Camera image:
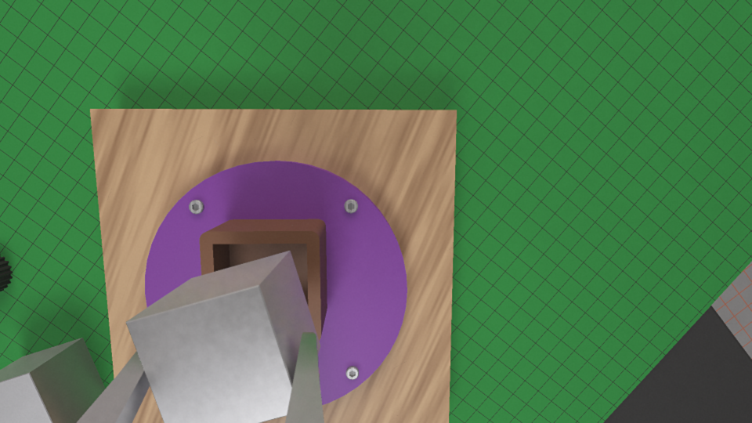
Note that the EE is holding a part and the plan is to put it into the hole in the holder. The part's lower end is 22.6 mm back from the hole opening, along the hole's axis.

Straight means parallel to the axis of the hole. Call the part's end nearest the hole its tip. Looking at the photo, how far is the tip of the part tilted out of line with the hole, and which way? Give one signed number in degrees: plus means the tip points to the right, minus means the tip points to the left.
2°
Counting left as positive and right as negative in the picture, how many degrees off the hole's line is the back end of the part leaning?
2°
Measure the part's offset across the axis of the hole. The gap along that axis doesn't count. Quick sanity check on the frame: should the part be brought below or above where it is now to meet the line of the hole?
Above
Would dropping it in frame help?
No
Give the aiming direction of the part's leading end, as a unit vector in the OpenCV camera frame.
[0.00, -0.13, 0.99]
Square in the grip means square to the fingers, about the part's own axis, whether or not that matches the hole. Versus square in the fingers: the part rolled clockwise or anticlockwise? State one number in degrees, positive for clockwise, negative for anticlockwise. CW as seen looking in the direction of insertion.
-16
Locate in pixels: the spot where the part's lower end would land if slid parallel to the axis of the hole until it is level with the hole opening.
(270,291)
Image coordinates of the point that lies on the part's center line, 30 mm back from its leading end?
(226,352)
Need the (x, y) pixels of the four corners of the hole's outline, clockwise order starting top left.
(212,244), (306,243), (308,332), (217,333)
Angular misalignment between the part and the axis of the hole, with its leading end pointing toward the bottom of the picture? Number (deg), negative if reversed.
0
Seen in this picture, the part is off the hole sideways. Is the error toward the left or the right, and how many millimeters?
Toward the right, 3.6 mm
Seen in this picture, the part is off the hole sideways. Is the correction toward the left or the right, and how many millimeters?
Toward the left, 3.6 mm
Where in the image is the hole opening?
(261,288)
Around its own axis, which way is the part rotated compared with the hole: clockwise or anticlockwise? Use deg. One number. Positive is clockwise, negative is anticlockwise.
-16
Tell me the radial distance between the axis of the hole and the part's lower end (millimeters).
3.8 mm
